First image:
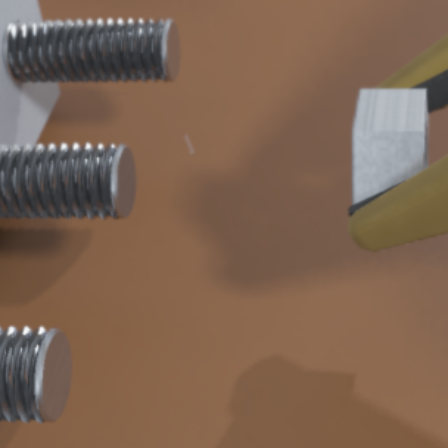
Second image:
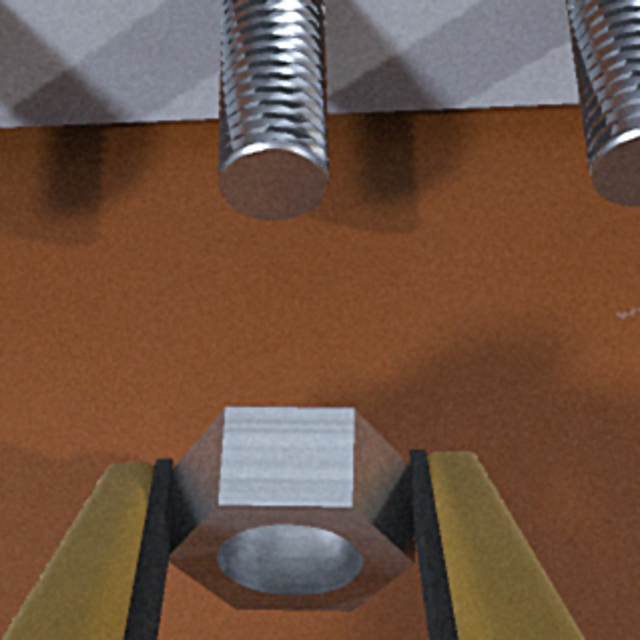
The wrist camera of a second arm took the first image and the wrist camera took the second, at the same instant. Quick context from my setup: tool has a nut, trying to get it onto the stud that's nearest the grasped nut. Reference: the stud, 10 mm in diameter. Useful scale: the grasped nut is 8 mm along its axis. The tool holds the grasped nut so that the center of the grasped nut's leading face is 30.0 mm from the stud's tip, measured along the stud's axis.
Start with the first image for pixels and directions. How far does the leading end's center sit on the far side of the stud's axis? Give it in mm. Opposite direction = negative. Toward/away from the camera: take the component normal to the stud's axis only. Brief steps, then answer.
The first image: leading end at (358, 162), stud at (126, 181)
The second image: leading end at (294, 465), stud at (273, 185)
Let g be the gap along the axis, d the offset away from the first image's camera, and s the offset downward in the first image
s ≈ -2.6 mm
In the first image it looks 28.9 mm out along the axis: 0.96 g + 0.27 d = 28.9
In the second image it looks 1.7 mm across the axis (right is positive): 0.83 d - 0.55 s = 1.7
Solving: g = 30.0 mm, d = 0.3 mm
Final answer: 0.3

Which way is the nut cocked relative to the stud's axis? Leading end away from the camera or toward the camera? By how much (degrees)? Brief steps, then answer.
If it were straight, the nut would be seen about 87° from end-on
It's seen about 84° from end-on
Its tail end leans 87 - 84 = 3° toward the camera, so its leading end points away from the camera
Final answer: away, 3 degrees

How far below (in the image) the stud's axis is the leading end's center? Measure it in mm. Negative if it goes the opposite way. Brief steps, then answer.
Leading end at (358, 162), stud at (126, 181)
Gap along the axis ≈ 30.0 mm
Pushed straight on, it lands at (127, 161)
Its miss has a component of 20.3 px up in the image
Scale that way ≈ 7.71 px/mm
Offset = 20.3 / 7.71 = 2.6 mm
Final answer: -2.6
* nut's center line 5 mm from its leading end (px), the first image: (397, 162)
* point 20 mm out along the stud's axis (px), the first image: (279, 182)
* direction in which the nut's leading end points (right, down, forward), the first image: [-0.99, -0.01, 0.14]
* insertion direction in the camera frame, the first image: [-1.00, 0.00, 0.10]
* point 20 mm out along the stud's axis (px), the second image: (272, 373)
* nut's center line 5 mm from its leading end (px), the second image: (291, 521)
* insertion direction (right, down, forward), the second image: [-0.01, -0.89, 0.45]
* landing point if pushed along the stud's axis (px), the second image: (292, 169)
